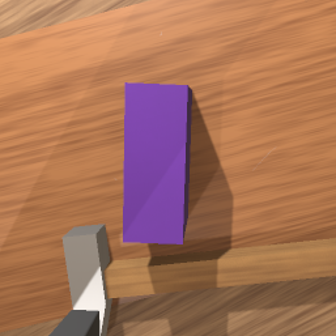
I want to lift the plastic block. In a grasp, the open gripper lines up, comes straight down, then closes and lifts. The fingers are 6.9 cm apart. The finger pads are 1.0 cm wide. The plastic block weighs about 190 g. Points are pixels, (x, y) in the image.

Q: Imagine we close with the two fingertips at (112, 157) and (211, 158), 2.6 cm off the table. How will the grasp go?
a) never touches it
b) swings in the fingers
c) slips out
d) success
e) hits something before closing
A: d
